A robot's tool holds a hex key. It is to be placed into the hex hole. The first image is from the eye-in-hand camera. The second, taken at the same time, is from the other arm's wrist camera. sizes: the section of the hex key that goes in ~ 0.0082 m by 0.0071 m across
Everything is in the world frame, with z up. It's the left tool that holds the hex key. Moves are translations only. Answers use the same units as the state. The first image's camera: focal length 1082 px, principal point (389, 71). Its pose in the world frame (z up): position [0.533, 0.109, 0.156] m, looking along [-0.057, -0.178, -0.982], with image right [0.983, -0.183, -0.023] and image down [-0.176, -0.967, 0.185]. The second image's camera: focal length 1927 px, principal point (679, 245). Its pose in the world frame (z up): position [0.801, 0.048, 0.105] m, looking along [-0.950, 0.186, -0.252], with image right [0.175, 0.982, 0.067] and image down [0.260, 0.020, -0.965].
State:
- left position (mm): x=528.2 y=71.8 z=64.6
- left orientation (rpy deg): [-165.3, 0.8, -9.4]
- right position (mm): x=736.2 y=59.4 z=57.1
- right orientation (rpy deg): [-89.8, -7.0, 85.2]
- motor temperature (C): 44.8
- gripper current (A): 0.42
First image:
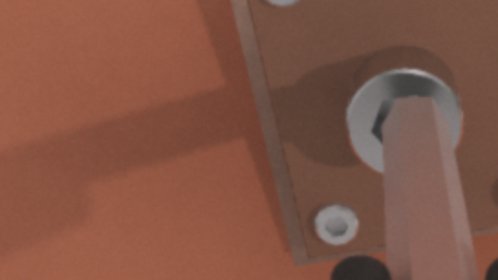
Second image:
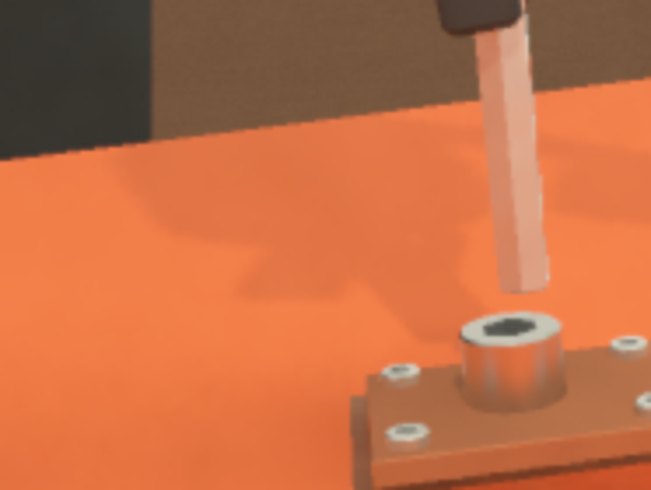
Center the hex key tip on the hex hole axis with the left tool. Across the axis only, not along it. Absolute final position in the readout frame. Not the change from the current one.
x=526.5 y=69.2 z=64.2
